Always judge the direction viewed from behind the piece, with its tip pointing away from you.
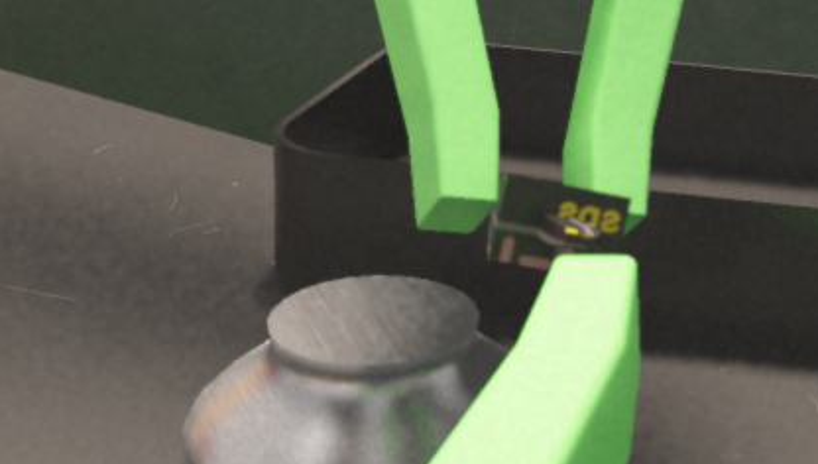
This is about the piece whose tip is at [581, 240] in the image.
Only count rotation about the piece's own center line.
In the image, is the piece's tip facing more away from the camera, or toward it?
Toward
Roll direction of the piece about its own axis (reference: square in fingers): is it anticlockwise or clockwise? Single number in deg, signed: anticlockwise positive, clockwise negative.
5
